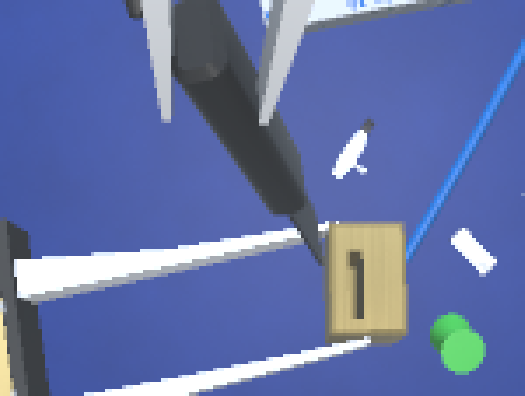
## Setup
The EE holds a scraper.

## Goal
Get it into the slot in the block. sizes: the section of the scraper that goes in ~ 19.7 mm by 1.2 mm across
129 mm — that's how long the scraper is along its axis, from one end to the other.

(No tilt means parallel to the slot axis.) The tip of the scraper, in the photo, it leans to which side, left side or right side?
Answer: right

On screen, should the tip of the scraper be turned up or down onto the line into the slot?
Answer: up

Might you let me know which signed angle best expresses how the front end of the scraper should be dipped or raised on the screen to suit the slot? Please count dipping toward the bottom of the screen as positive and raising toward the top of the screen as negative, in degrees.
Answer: -6.3°

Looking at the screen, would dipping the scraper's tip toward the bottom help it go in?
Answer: No

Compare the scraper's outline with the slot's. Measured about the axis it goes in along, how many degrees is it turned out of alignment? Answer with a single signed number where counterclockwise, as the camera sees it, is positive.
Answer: +7.4 degrees

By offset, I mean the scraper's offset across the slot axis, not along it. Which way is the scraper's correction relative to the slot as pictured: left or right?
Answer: Right

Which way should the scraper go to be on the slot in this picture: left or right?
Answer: right

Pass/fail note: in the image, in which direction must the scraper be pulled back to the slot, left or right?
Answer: Right

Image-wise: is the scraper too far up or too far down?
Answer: Too far up

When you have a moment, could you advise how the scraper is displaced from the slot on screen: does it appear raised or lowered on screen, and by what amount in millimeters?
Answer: Raised, 14 mm

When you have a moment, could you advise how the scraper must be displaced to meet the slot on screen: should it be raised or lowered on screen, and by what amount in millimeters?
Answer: Lowered, 14 mm

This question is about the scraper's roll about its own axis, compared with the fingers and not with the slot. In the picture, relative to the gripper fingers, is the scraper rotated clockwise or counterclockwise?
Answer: It's rotated counterclockwise.
